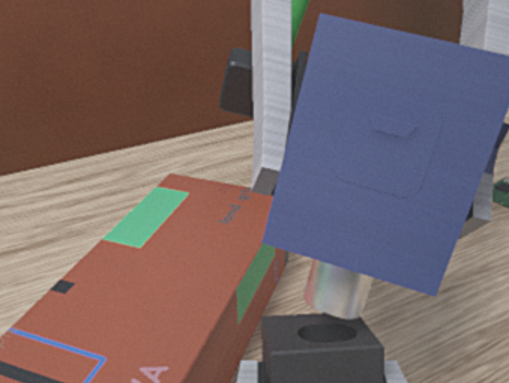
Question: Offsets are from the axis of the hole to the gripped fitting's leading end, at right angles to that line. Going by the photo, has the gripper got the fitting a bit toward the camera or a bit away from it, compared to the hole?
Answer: A bit toward the camera, 4 mm.

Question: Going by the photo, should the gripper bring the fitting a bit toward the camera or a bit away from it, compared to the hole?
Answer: A bit away from the camera, 4 mm.

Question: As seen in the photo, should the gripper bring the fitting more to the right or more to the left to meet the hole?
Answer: It should bring it more to the left.

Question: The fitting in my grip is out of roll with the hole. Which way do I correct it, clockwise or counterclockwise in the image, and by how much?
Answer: Counterclockwise, by 19°.

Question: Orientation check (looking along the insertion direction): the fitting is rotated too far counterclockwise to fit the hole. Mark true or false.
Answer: False

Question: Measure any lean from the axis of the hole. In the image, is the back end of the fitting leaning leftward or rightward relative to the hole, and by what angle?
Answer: Rightward, 16°

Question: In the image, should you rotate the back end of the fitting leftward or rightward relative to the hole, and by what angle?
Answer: Leftward, 16°

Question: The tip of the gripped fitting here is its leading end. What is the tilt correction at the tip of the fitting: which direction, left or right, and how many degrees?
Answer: Right, 16°

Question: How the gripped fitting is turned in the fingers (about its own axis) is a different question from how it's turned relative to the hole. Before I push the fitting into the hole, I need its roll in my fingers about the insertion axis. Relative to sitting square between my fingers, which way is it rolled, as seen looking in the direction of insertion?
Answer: Clockwise

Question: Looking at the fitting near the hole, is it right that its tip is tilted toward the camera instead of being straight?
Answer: No

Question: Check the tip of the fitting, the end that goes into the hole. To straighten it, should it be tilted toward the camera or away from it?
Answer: Toward the camera
